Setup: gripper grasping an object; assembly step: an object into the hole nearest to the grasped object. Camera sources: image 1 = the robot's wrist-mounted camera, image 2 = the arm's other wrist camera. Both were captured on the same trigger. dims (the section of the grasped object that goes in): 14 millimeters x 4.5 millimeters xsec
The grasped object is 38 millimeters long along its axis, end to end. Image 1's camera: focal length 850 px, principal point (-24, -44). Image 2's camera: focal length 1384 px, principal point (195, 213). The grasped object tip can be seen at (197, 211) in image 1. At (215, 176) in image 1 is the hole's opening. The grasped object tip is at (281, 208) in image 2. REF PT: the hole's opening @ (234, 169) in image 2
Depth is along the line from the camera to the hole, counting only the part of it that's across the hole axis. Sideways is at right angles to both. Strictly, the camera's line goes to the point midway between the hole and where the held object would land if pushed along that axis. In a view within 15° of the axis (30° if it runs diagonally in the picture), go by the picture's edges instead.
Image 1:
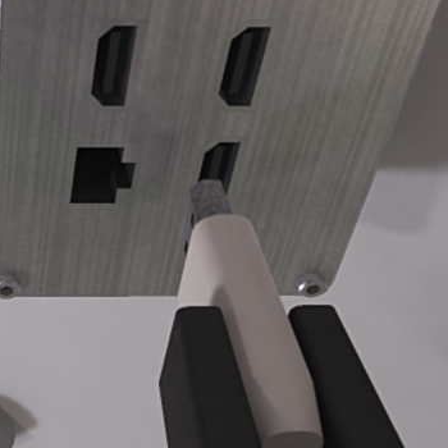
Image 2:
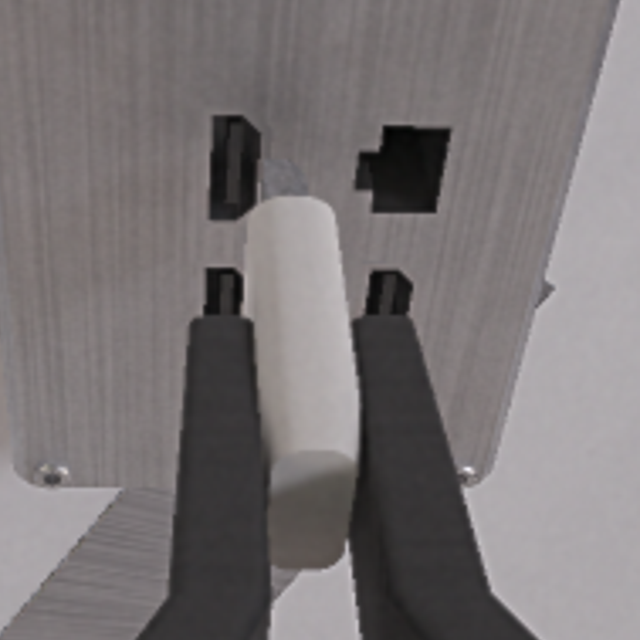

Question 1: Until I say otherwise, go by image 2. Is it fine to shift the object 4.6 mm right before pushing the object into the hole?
Not yet. That move goes the wrong way. Move the object 4.6 mm left. Then push it straight in.
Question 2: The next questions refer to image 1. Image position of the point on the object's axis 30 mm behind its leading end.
(259, 403)
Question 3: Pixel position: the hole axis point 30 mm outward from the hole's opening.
(277, 350)
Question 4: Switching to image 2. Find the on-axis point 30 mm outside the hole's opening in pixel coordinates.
(247, 381)
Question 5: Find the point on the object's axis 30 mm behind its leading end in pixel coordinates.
(302, 437)
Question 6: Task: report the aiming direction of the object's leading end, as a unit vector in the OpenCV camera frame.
[-0.02, -0.67, 0.74]
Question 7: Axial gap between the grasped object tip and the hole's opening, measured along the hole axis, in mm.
6.8 mm
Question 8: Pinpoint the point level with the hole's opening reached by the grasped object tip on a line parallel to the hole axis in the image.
(277, 167)
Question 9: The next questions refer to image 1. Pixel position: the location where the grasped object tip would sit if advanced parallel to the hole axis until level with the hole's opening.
(186, 177)
